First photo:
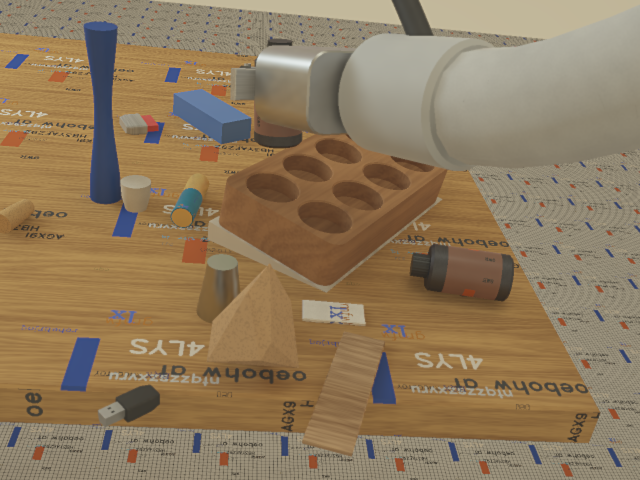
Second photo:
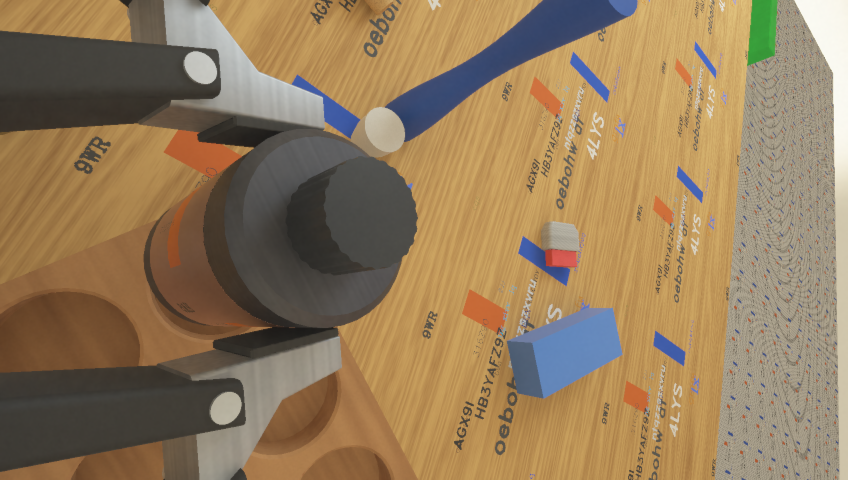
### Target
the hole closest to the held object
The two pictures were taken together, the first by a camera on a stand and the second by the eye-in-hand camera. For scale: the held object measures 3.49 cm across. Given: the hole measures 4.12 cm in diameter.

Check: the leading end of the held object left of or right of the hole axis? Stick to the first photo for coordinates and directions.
left
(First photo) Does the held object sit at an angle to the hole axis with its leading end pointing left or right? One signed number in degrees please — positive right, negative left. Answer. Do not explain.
+12
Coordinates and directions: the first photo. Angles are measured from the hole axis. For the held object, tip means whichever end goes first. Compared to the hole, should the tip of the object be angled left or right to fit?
Left.
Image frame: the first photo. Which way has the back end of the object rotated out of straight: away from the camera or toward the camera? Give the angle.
Away from the camera, 10°
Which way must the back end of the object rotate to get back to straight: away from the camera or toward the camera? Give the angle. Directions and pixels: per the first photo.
Toward the camera, 10°
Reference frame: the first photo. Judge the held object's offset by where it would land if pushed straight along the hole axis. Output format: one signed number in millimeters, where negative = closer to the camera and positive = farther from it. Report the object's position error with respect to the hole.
-5.6
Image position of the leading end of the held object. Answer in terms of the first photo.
[278, 142]
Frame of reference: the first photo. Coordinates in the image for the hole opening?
[273, 186]
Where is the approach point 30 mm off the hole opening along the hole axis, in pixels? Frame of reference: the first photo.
[281, 152]
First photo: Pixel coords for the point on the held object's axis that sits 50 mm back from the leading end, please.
[279, 73]
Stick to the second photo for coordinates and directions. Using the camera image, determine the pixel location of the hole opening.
[217, 280]
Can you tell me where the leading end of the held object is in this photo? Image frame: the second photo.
[216, 260]
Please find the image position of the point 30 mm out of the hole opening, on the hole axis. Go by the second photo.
[223, 282]
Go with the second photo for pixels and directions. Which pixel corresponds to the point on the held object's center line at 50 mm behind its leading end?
[305, 233]
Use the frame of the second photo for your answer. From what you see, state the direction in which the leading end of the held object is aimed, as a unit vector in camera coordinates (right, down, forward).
[-0.67, 0.13, 0.73]
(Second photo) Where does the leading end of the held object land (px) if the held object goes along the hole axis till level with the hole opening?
[210, 262]
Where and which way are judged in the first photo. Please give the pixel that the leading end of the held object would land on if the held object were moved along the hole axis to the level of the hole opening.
[267, 188]
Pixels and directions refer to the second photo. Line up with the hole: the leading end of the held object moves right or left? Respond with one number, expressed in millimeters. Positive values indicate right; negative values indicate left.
+2.6
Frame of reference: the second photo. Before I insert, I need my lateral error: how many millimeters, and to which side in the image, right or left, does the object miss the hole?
2.6 mm, left
